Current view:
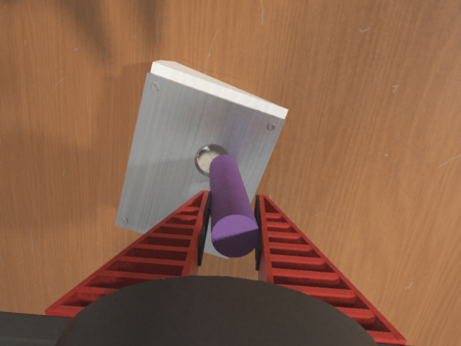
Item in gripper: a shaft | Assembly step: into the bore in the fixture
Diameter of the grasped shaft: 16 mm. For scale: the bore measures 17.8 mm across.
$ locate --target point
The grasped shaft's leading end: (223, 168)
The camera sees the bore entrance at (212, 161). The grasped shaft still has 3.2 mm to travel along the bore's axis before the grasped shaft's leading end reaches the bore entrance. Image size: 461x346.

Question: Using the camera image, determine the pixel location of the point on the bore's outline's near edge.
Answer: (215, 146)

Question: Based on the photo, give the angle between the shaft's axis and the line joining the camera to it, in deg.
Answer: 18

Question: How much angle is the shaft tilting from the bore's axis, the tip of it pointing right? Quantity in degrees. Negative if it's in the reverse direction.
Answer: -5

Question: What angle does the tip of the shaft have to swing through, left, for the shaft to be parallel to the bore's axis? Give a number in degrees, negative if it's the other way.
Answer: -5

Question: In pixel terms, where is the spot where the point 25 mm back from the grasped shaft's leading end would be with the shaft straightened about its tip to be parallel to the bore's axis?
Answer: (220, 188)

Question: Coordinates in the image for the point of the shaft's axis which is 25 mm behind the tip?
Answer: (226, 183)

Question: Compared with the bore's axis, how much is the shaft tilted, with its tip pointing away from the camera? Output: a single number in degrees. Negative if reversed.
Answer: 7

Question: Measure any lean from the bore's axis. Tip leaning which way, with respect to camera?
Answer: Away from the camera.

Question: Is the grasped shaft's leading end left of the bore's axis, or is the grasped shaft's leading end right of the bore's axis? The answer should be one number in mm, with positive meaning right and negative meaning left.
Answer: 6.9

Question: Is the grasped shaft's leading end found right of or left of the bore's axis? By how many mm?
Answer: 6.9 mm right

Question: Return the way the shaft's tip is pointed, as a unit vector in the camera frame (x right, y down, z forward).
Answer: [-0.07, -0.31, 0.95]

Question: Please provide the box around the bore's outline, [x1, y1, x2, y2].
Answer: [197, 146, 228, 175]

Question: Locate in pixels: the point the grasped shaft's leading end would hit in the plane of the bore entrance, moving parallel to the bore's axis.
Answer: (224, 166)

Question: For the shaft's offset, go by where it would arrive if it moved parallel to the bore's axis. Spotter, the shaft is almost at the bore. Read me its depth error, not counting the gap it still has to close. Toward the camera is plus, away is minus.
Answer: -1.5 mm
